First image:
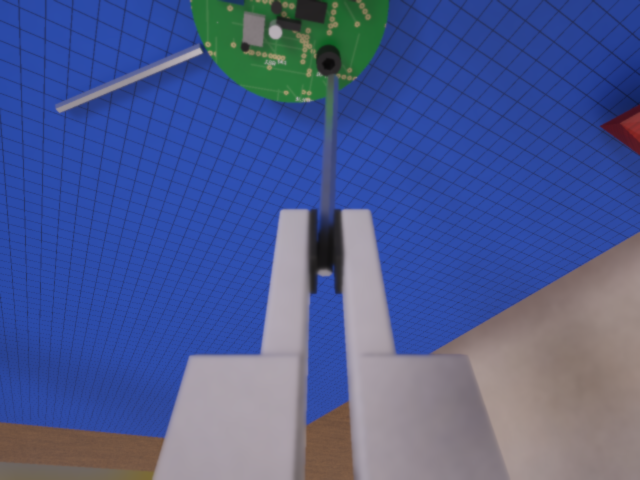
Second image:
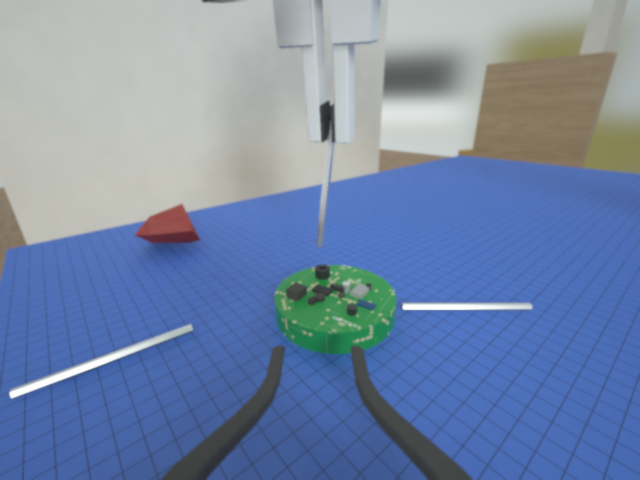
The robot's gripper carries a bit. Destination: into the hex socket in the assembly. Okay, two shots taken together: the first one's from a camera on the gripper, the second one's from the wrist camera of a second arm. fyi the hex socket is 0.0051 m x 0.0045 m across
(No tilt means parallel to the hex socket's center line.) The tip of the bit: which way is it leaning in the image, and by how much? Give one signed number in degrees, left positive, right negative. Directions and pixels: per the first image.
-4.9°
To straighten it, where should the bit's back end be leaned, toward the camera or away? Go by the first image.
It should be leaned toward the camera.
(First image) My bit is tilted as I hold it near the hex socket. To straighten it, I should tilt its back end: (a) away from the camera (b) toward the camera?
b
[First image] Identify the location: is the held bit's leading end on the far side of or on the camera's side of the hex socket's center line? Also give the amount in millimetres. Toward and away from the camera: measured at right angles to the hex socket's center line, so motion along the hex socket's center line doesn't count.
2.8 mm to the camera's side
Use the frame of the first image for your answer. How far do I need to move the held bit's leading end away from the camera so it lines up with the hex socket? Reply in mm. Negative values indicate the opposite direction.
+2.8
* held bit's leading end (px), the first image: (332, 78)
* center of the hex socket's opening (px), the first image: (328, 64)
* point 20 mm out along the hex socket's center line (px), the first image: (331, 91)
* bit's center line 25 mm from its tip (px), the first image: (330, 127)
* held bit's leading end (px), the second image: (319, 246)
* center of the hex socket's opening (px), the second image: (322, 267)
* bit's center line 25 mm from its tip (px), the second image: (323, 206)
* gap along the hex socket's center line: 16.3 mm
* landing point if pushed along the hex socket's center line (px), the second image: (320, 269)
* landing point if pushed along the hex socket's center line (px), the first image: (330, 57)
